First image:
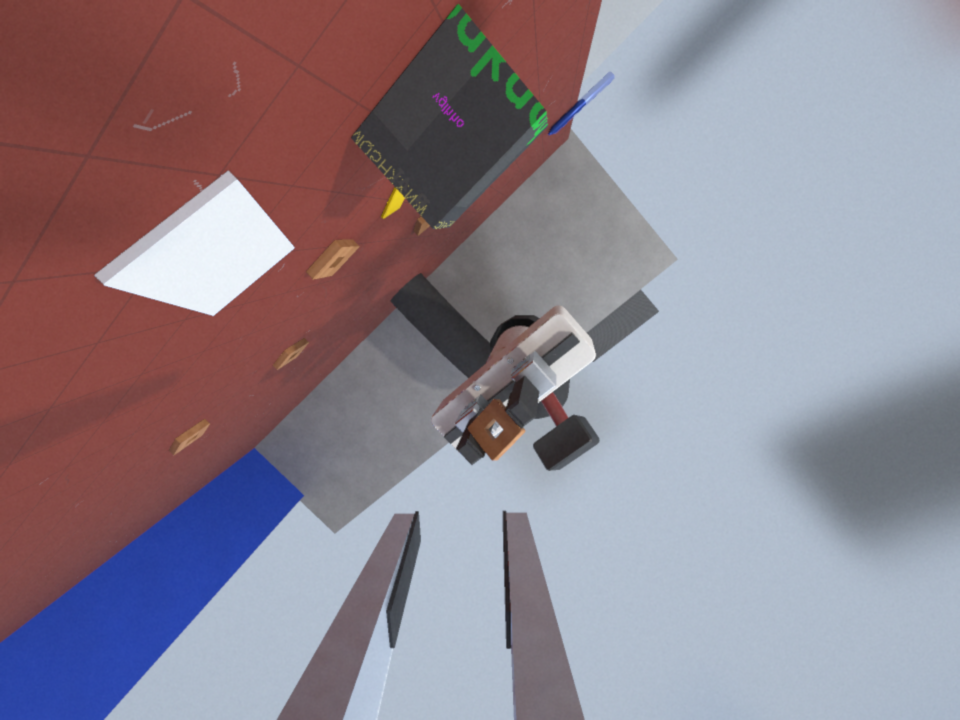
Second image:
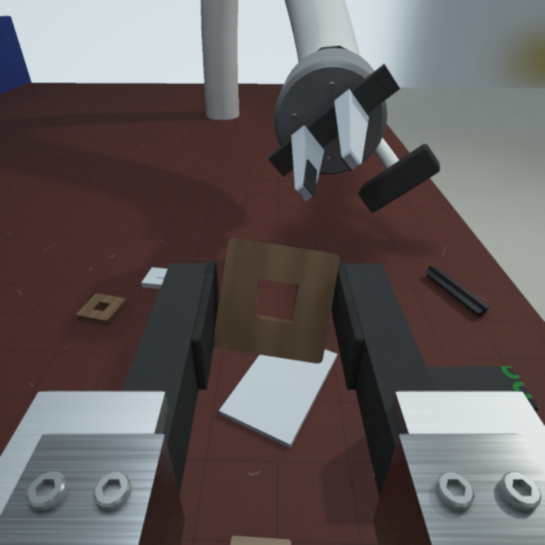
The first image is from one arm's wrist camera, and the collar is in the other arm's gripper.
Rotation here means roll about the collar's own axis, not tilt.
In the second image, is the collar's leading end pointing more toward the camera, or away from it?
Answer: away
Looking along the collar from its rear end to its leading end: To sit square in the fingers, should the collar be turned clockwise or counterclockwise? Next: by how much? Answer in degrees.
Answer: 9 degrees counterclockwise
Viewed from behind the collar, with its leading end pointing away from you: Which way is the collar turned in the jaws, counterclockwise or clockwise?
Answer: clockwise
